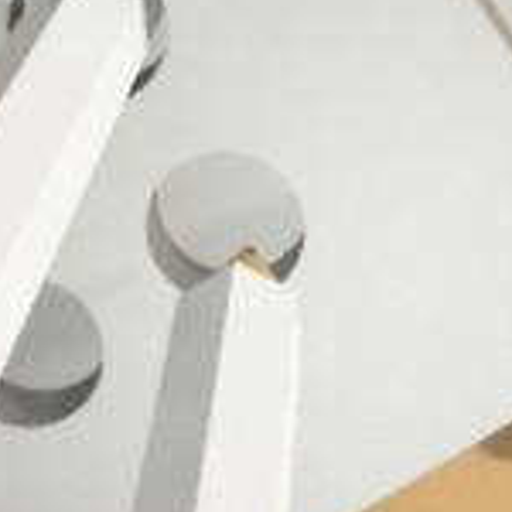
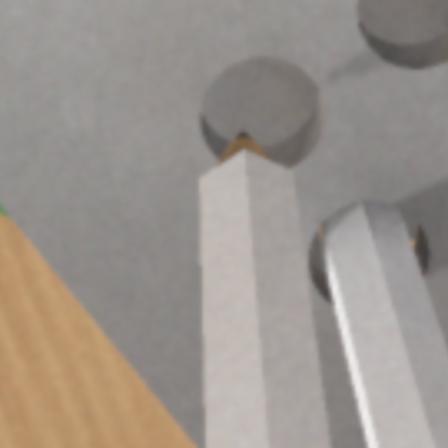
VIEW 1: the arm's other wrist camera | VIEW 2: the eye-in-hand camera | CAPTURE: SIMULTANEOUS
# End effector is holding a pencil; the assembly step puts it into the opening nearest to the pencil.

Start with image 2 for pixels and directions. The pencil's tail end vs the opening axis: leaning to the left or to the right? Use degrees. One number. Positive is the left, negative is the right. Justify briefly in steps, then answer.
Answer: Leading end at x=242, y=136
50 mm back along its center line: x=266, y=432
If it were straight, that would be at x=292, y=430
The difference has a component of 25.3 px to the left
At about 17.99 px/mm, that's 25.3 / 17.99 = 1.4 mm
Its tail end leans asin(1.4 / 50) = 2° that way, so its leading end points to the right
So: +2

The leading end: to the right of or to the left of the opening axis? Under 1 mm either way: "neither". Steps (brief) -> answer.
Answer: Leading end at x=242, y=136, opening at x=262, y=116
Gap along the axis ≈ 4.6 mm
Pushed straight in, it lands at x=239, y=117
Its miss has a component of 22.9 px to the left
Scale that way ≈ 12.63 px/mm
Offset = 22.9 / 12.63 = 1.8 mm
So: left

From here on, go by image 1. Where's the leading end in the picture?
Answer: x=249, y=252

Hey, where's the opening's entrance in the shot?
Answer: x=225, y=228

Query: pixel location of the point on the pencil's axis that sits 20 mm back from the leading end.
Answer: x=233, y=366

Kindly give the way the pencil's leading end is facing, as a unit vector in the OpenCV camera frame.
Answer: [0.03, -0.20, 0.98]

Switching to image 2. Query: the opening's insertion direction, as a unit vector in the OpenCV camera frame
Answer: [-0.15, -0.27, 0.95]

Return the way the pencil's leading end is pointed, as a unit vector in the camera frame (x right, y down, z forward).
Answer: [-0.13, -0.27, 0.95]

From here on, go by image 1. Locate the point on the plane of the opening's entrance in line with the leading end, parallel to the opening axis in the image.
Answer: x=254, y=229

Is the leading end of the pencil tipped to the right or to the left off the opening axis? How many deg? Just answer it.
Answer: 2° left

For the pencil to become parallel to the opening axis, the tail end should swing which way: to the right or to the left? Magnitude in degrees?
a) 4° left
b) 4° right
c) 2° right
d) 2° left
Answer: d
